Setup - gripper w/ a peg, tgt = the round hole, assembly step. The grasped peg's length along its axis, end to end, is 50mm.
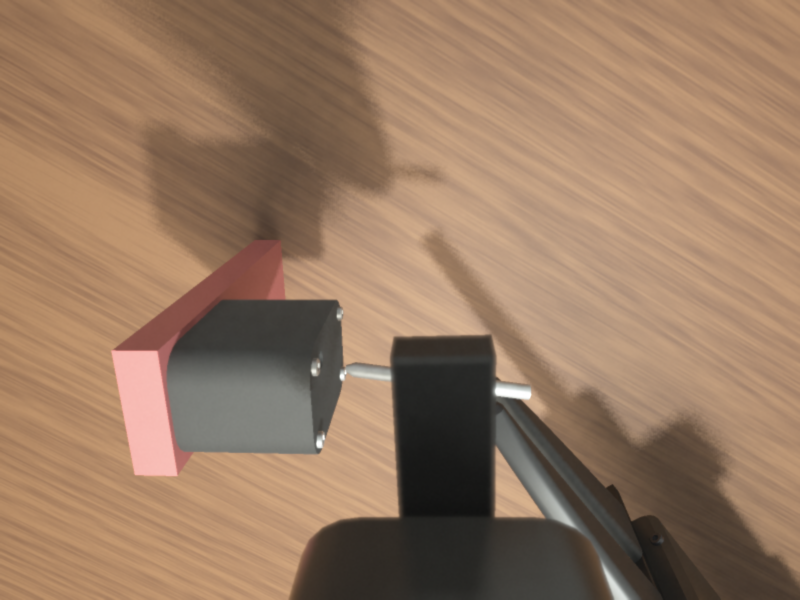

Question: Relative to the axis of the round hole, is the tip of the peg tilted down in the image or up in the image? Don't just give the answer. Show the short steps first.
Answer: Tip at (345, 368)
30 mm back along its center line: (456, 382)
If it were straight, that would be at (457, 369)
The difference has a component of 13.1 px down in the image
At about 3.77 px/mm, that's 13.1 / 3.77 = 3.5 mm
Its back end leans asin(3.5 / 30) = 7° that way, so its tip points up in the image
Answer: Up
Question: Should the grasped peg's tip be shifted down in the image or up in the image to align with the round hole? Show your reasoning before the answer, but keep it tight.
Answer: Tip at (345, 368), round hole at (321, 359)
Gap along the axis ≈ 8.1 mm
Pushed straight in, it lands at (315, 368)
Its miss has a component of 8.6 px down in the image
Scale that way ≈ 3.64 px/mm
Offset = 8.6 / 3.64 = 2.4 mm
Answer: Up
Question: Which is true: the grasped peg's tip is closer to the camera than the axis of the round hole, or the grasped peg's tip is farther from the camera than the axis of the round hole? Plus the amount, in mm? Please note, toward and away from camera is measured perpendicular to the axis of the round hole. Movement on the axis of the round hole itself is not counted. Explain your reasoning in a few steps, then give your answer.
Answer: Tip at (345, 368), round hole at (321, 359)
Gap along the axis ≈ 8.1 mm
Pushed straight in, it lands at (315, 368)
Its miss has a component of 4.9 px closer to the camera
Scale that way ≈ 0.71 px/mm
Offset = 4.9 / 0.71 = 6.9 mm
Answer: 6.9 mm closer
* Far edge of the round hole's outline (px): (322, 359)
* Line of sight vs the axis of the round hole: 79°
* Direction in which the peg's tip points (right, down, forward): [-0.99, -0.13, 0.02]
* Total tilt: 7°
